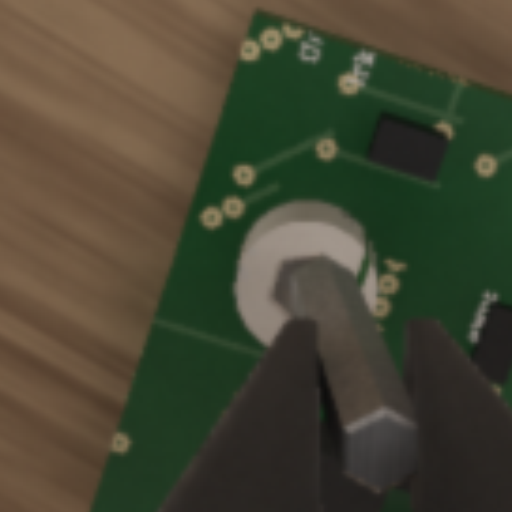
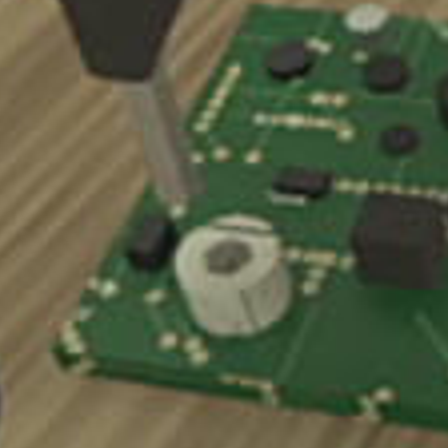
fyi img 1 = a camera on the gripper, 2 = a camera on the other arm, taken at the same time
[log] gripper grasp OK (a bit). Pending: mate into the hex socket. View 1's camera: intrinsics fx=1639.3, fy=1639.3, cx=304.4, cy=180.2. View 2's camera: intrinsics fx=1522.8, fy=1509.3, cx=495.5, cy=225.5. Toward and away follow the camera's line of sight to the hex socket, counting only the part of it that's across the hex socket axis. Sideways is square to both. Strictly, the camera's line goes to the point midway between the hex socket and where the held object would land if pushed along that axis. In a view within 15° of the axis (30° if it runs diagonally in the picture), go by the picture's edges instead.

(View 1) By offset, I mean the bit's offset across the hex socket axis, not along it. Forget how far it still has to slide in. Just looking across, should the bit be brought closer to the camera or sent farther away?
farther away
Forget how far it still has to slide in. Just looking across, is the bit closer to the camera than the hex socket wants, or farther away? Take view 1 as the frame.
closer
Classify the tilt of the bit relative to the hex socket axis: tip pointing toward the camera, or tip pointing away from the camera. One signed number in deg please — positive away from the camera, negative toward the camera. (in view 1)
-1
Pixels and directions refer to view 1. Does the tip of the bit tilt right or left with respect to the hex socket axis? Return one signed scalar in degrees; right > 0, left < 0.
-6
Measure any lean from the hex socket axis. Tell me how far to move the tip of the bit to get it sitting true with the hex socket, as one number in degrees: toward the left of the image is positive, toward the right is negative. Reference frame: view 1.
-6°
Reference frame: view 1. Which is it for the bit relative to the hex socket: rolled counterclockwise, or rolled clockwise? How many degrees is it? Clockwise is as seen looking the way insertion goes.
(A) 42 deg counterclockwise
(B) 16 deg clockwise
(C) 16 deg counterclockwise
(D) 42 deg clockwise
C
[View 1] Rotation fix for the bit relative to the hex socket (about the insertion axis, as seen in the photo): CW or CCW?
CW
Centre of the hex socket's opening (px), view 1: (306, 290)
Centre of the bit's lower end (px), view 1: (321, 286)
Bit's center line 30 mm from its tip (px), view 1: (367, 411)
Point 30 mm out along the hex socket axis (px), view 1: (303, 400)
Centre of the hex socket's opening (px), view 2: (226, 254)
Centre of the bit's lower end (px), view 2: (179, 193)
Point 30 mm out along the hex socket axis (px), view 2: (162, 80)
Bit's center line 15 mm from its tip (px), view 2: (148, 96)
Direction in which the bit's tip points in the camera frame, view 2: [0.11, 0.75, 0.65]
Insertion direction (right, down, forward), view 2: [0.12, 0.68, 0.73]
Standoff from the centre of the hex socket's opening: 11 mm
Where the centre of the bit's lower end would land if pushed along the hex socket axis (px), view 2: (201, 249)
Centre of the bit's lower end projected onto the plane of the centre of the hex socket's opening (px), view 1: (321, 255)
